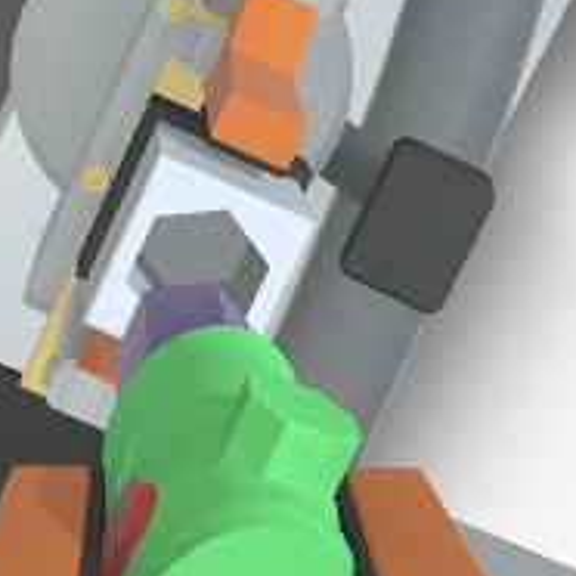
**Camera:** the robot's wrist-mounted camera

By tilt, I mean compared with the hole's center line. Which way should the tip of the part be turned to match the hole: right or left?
Right
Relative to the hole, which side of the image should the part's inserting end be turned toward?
Right
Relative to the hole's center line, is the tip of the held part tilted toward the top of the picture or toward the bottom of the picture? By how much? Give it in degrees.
Up, 3 deg
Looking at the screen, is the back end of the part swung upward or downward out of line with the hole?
downward
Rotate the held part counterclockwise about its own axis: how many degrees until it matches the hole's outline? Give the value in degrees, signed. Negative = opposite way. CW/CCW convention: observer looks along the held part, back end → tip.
-1
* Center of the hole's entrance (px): (197, 274)
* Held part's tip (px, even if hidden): (186, 343)
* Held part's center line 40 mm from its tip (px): (216, 532)
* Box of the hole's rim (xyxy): [129, 210, 266, 337]
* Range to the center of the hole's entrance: 18.8 cm
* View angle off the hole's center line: 15 deg
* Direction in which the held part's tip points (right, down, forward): [-0.02, -0.23, 0.97]
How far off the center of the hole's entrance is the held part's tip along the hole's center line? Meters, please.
Can't tell exactly from nearly end-on: about 0.013 to 0.033 m. A look from the side would settle it.
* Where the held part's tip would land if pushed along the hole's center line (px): (182, 274)
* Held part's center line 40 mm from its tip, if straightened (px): (196, 502)
